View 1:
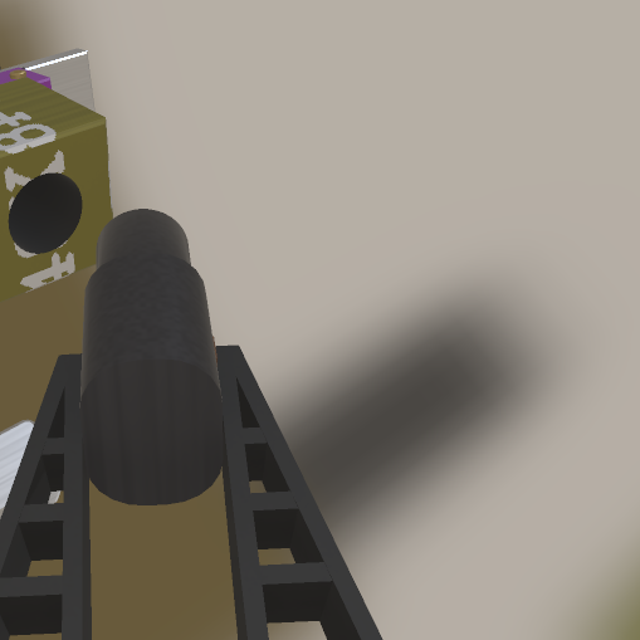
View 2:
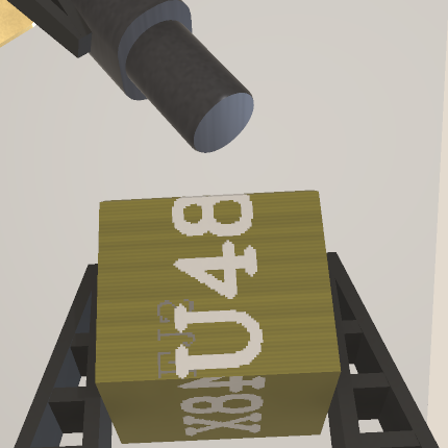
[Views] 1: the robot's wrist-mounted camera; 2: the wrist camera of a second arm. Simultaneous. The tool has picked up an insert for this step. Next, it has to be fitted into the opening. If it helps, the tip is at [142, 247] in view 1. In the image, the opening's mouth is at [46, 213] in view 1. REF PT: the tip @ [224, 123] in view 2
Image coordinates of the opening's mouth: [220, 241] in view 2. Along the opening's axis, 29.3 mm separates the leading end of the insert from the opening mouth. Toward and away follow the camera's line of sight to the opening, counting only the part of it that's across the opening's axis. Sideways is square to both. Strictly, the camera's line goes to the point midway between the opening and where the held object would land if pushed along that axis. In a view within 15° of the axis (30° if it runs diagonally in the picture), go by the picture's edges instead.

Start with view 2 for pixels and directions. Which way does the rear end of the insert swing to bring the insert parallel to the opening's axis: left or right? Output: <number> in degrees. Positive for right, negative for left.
34.0
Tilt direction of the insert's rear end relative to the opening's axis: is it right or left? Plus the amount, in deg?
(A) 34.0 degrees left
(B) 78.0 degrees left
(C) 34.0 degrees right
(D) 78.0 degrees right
A
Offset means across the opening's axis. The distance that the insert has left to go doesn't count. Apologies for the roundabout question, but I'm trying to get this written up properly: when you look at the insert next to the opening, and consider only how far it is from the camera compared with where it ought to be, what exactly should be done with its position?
Move it closer to the camera
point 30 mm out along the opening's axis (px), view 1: [136, 276]
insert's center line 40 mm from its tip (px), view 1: [150, 393]
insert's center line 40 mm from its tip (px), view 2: [112, 6]
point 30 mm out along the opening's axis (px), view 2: [213, 106]
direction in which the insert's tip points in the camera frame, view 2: [0.59, 0.71, -0.39]
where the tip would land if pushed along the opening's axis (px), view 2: [232, 253]
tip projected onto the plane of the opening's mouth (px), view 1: [52, 189]
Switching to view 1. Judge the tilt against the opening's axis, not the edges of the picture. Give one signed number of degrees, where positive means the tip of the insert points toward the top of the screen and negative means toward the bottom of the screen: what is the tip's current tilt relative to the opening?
24.1
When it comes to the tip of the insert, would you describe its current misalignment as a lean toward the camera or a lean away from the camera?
Away
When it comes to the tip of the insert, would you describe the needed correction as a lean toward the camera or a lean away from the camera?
Toward
